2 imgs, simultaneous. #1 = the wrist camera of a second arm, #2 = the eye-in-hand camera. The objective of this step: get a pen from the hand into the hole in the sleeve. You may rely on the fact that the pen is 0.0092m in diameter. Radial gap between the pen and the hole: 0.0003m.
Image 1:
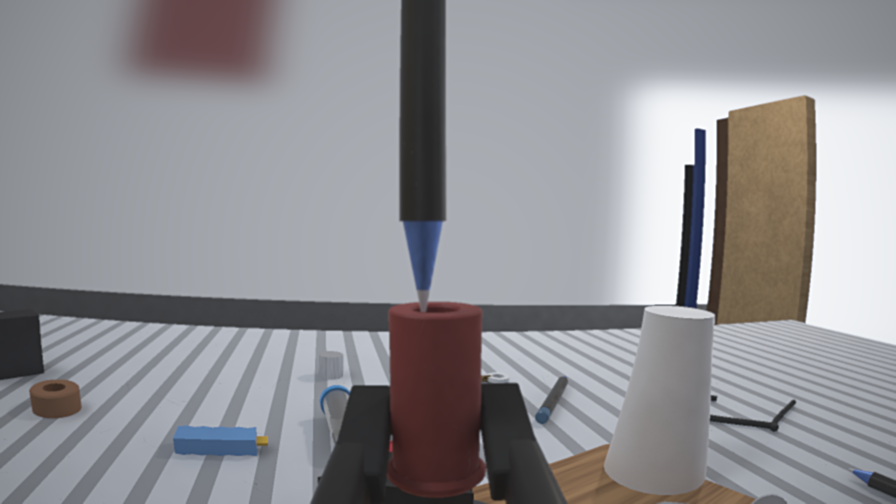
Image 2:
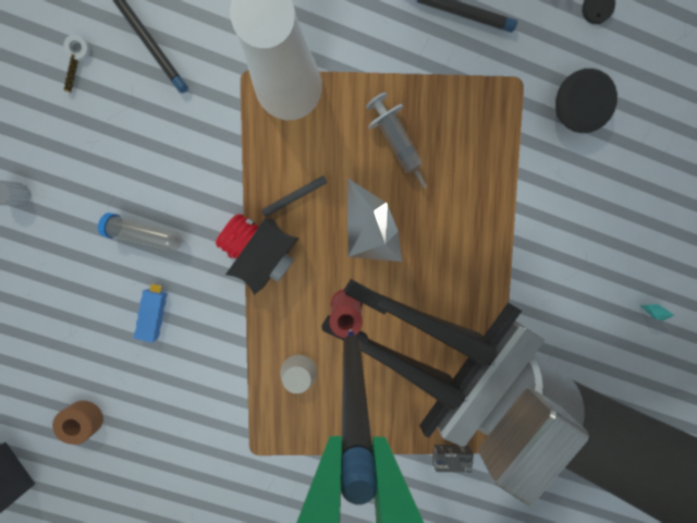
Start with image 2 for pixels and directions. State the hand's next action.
Move the pen 2.8 mm left and 4.5 mm closer to the camera. Then slide it straight in.

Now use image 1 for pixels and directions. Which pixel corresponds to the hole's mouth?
(435, 308)

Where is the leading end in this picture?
(423, 311)

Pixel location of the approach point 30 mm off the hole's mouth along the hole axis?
(435, 163)

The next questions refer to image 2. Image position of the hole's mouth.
(346, 322)

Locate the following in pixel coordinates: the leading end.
(350, 329)

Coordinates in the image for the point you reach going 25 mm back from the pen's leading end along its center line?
(351, 348)

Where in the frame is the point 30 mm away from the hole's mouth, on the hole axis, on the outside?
(345, 343)

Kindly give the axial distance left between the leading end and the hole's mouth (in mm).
0.2

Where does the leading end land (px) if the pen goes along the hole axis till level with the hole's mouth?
(350, 329)

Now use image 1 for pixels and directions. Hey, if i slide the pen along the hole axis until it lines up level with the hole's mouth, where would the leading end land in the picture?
(423, 312)
